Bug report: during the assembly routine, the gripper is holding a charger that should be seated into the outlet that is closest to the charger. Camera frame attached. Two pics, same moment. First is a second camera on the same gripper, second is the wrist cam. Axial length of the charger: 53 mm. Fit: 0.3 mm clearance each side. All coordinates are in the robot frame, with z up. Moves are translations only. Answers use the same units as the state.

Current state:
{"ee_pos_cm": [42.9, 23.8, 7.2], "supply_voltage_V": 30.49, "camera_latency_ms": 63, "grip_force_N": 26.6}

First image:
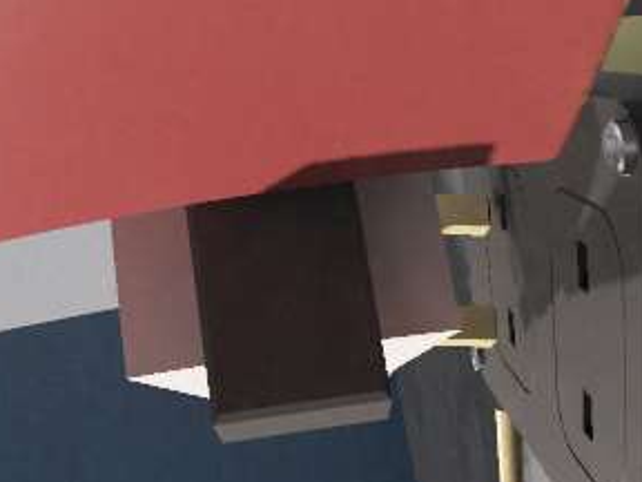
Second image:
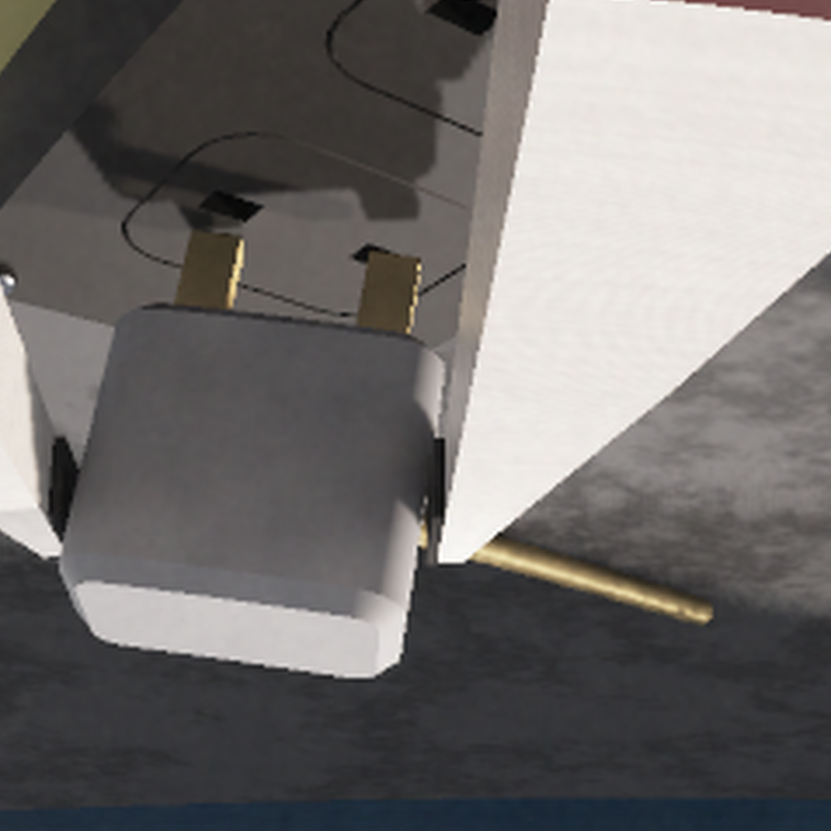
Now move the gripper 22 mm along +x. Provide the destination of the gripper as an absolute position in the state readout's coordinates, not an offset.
[45.1, 23.8, 7.2]
